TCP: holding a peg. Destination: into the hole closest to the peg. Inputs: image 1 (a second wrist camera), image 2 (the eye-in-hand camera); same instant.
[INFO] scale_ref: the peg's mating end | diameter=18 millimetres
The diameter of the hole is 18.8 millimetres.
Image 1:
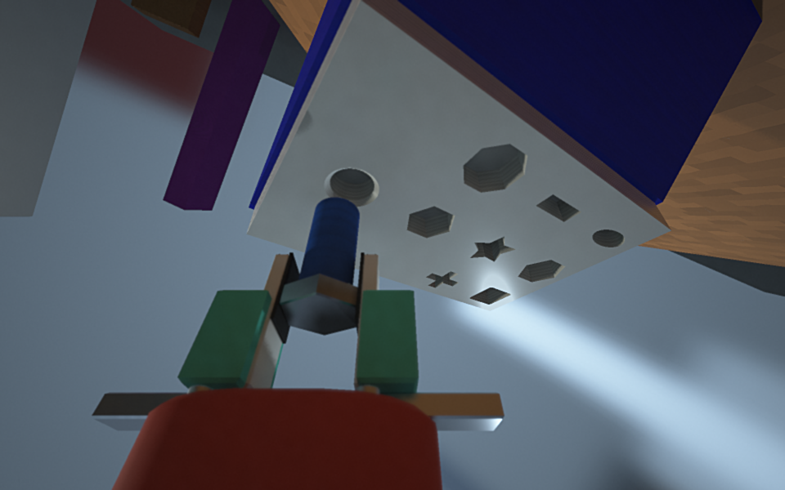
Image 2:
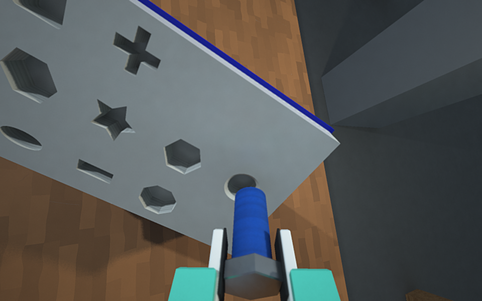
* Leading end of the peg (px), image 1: (337, 214)
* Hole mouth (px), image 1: (351, 188)
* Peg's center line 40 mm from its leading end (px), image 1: (323, 299)
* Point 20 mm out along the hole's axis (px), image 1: (348, 226)
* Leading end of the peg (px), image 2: (250, 198)
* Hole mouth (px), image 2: (241, 188)
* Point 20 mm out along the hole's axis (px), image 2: (241, 211)
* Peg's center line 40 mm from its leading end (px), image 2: (252, 270)
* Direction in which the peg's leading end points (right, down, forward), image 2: [0.02, -0.57, 0.82]
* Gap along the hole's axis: 12 mm
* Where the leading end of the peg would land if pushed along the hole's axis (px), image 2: (249, 185)
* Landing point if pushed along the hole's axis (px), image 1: (340, 192)
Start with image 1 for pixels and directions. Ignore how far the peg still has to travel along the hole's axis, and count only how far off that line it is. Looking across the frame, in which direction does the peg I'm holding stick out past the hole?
To the left.
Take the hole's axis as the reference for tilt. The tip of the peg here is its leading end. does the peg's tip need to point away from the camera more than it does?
no
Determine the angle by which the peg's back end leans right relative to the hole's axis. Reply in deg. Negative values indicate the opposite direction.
-1
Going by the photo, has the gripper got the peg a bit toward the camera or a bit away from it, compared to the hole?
A bit away from the camera, 3 mm.
